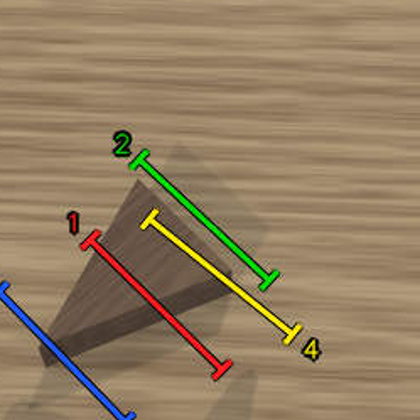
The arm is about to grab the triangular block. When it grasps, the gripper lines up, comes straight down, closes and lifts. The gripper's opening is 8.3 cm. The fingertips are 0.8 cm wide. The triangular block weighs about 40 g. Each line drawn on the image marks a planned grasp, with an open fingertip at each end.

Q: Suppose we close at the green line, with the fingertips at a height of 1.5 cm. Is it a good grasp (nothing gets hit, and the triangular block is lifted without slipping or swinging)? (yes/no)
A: no
